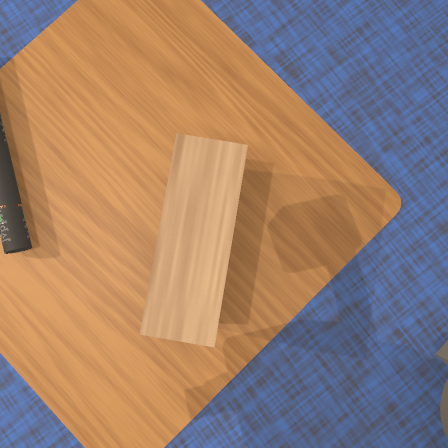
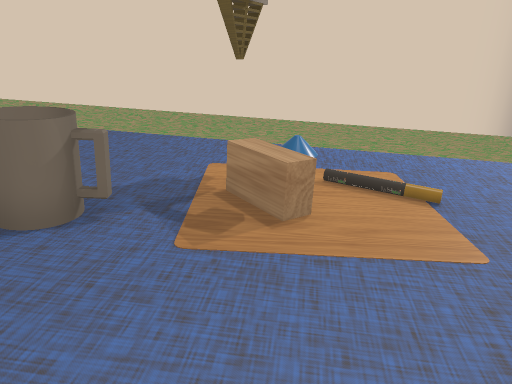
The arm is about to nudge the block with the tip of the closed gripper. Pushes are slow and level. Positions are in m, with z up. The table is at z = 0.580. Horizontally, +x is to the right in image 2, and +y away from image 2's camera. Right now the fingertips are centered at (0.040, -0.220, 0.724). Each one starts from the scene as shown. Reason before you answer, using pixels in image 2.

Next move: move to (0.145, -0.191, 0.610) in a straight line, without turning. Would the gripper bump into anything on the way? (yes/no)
Path of the gripper's tip: (239, 59) to (316, 154)
Height above the table: 0.144 m to 0.030 m
Nothing is in the way.
Answer: no

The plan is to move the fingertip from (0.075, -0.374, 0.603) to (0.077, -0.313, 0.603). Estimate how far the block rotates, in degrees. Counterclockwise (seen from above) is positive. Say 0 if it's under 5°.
Center of mass: (267, 175)
Path: (266, 206) to (267, 185)
The line of the push goes through the center of mass.
The fingertip meets that side 52° from head-on, so it slides along it, and the force ends up right of the center of mass.
That turns it counterclockwise.
Answer: 23

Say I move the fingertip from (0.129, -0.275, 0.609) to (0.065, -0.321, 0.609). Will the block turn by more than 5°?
Center of mass: (267, 175)
Path: (312, 171) to (255, 181)
Looking along the push, its line passes 0.011 m left of the center of mass.
Pushing on the left turns it clockwise.
Answer: Yes
